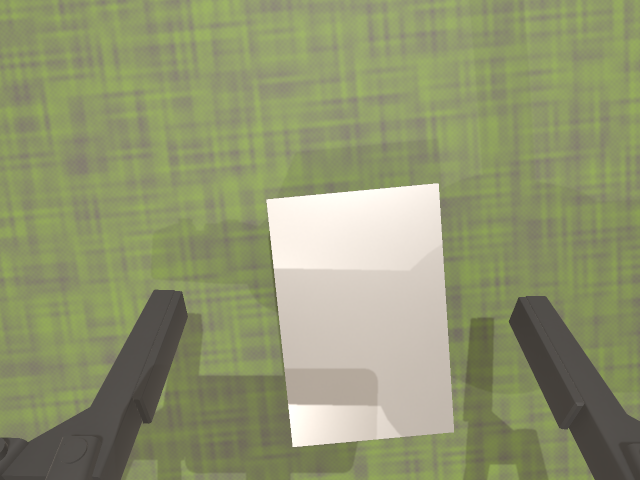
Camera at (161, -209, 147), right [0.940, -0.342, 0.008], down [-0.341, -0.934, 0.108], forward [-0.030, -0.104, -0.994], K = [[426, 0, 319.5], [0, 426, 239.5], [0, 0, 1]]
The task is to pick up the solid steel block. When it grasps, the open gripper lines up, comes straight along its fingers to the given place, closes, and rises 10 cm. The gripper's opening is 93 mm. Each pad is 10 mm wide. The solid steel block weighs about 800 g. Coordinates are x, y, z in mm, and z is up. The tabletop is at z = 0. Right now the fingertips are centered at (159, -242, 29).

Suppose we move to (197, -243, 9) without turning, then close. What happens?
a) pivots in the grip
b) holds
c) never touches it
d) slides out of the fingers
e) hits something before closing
e
